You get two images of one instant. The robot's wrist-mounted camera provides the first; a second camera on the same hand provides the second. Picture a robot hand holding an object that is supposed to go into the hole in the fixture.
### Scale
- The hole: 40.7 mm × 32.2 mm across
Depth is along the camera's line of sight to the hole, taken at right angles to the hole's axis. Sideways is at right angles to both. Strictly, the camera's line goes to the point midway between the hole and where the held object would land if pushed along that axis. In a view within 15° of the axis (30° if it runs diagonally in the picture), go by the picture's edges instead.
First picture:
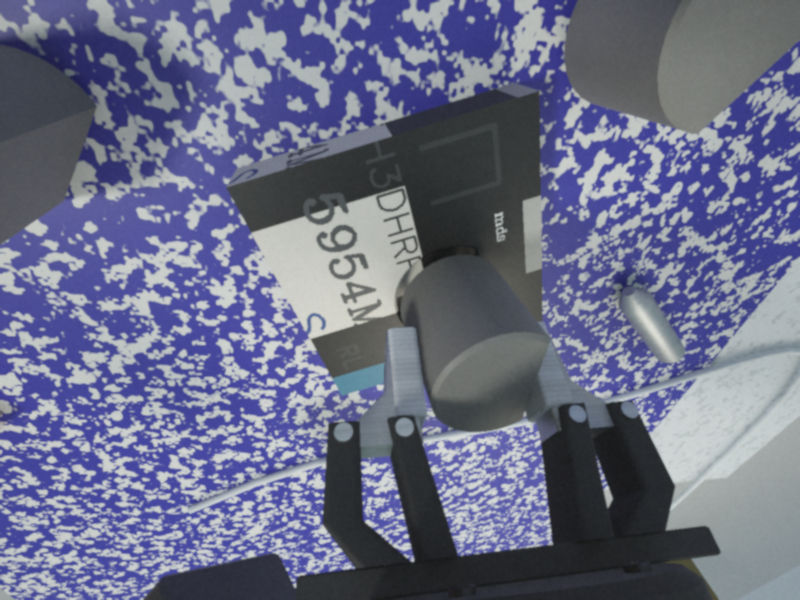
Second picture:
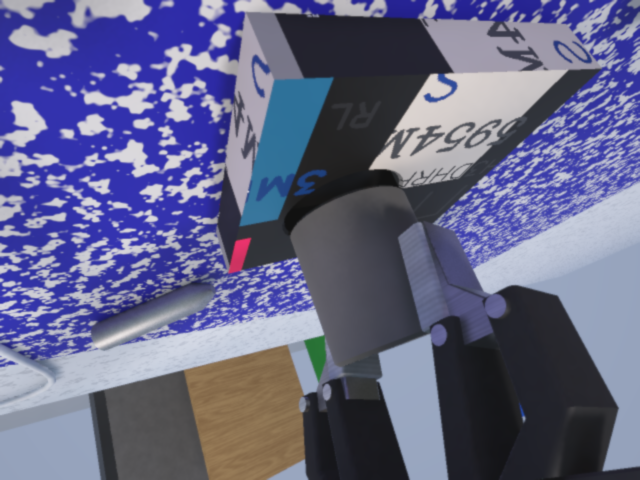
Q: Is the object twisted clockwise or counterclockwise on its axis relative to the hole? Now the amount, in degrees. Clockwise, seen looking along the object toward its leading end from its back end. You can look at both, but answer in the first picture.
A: Clockwise, 17°

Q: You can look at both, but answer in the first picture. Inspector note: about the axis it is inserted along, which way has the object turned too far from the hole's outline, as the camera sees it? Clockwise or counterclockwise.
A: clockwise
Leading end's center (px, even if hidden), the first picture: (452, 301)
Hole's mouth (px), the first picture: (450, 296)
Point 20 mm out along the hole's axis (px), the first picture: (466, 330)
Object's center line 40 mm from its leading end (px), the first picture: (495, 380)
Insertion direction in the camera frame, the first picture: [-0.17, -0.59, 0.79]
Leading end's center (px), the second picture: (346, 216)
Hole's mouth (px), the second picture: (343, 208)
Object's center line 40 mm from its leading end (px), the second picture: (394, 333)
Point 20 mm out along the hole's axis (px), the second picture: (366, 262)
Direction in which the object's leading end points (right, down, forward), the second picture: [-0.33, -0.89, 0.31]
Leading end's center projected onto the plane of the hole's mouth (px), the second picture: (343, 208)
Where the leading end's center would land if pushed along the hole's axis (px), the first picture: (450, 296)

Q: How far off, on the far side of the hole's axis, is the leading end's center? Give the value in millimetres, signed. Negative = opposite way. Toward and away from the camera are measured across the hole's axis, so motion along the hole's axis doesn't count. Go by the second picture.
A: 0.0

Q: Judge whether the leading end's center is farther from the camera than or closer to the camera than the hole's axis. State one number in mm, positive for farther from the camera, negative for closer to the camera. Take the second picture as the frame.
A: 0.0
